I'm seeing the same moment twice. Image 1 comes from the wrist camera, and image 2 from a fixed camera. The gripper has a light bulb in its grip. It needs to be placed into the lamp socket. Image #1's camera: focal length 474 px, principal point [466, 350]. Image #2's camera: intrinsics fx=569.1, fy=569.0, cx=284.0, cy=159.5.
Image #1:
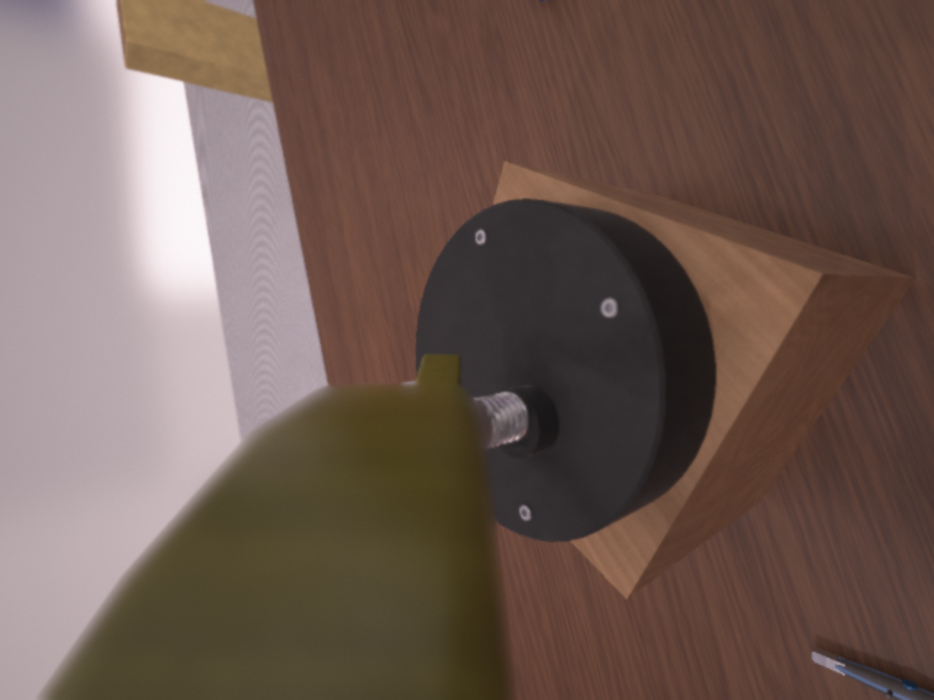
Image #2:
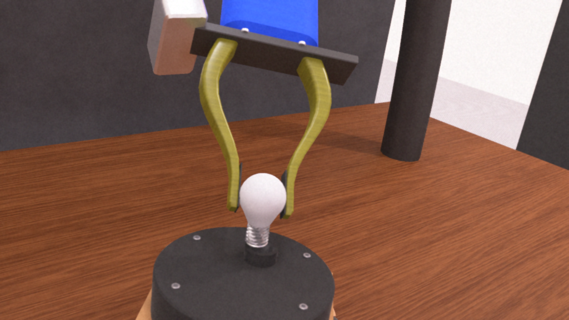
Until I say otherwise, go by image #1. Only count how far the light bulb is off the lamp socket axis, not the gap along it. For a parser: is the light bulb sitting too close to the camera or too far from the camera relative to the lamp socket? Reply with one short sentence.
It is too close to the camera.

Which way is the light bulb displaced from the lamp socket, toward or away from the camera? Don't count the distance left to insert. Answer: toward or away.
toward
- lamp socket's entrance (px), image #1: [512, 423]
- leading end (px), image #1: [512, 415]
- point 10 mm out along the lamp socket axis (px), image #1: [482, 431]
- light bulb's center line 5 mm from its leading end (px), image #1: [496, 419]
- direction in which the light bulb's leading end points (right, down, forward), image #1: [0.78, -0.09, 0.62]
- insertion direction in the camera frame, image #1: [0.78, -0.09, 0.62]
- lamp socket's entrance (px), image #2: [261, 246]
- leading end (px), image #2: [256, 242]
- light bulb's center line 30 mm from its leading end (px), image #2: [263, 190]
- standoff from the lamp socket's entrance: 1.9 mm
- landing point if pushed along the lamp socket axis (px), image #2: [255, 245]
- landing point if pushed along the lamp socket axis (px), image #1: [517, 414]

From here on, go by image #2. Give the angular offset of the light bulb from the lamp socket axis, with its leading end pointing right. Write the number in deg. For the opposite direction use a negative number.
0.0
